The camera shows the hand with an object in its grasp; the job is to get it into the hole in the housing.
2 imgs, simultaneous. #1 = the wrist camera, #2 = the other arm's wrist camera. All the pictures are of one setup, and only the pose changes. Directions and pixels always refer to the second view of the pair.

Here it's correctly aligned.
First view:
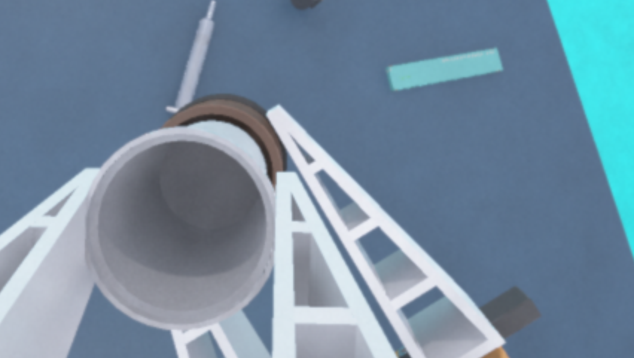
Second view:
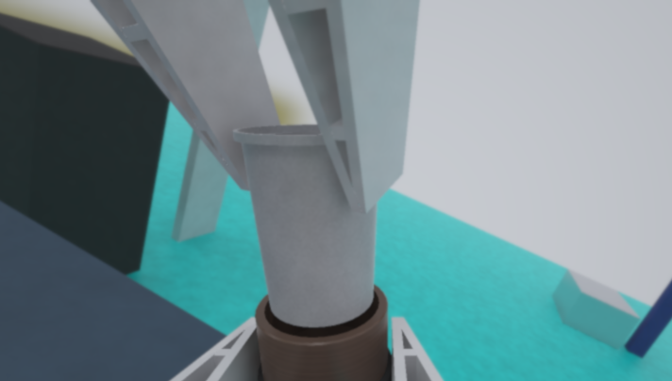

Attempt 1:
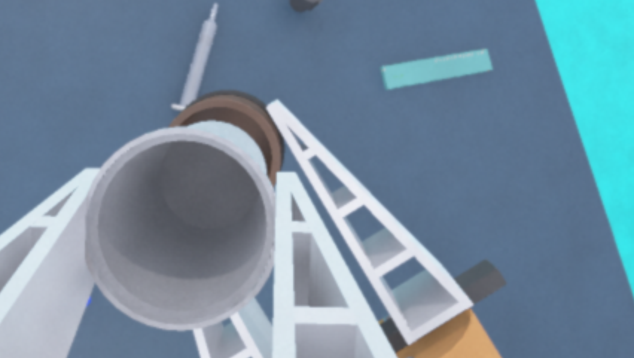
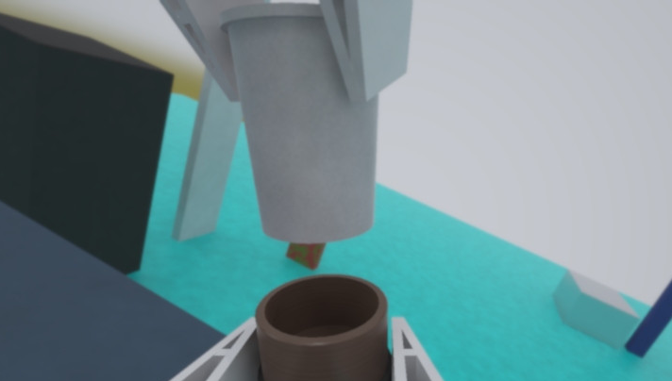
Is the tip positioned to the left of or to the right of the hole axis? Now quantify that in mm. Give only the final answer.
0.3 mm right
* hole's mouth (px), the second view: [323, 302]
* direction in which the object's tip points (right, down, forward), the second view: [0.00, 0.94, 0.33]

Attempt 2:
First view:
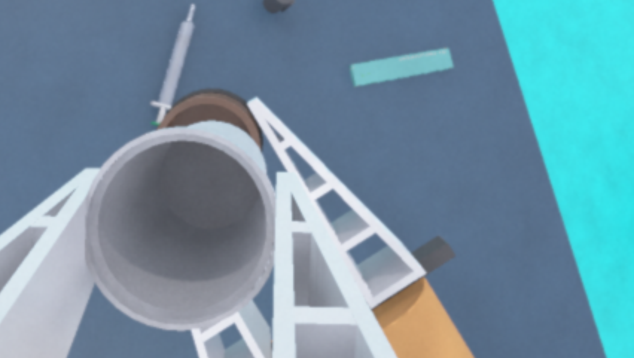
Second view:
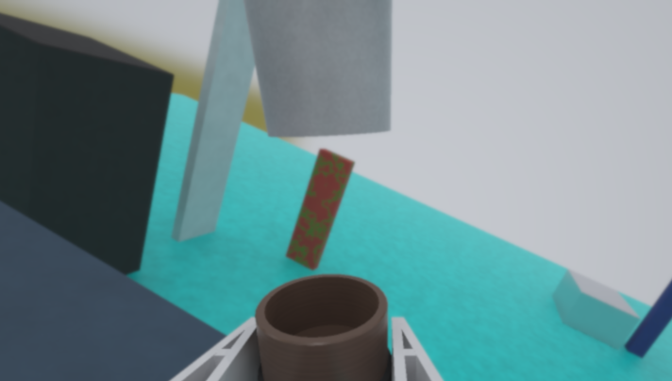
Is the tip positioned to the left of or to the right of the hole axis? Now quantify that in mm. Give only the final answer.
4.4 mm right
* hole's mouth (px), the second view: [323, 302]
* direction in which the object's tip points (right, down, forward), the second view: [0.04, 0.95, 0.30]

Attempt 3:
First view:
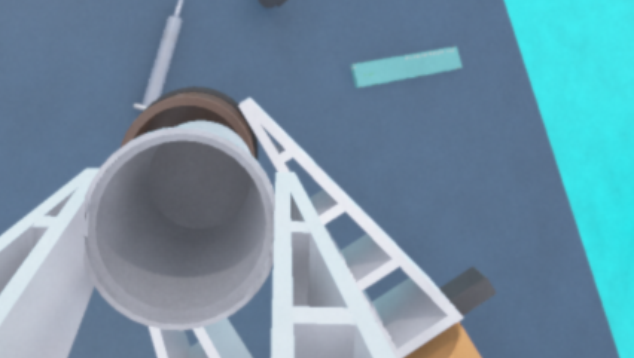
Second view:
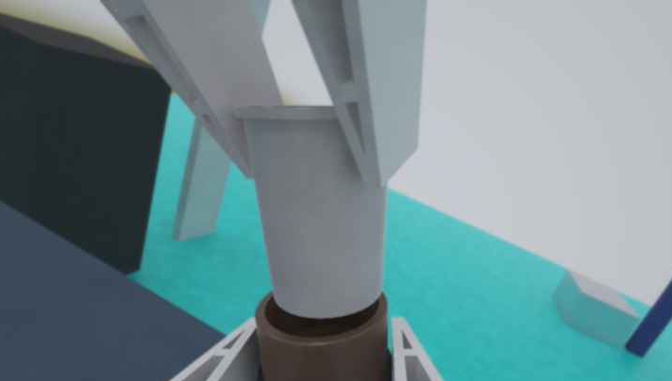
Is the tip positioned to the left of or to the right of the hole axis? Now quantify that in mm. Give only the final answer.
1.9 mm right
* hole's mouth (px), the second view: [323, 302]
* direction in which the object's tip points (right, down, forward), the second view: [0.00, 0.94, 0.33]
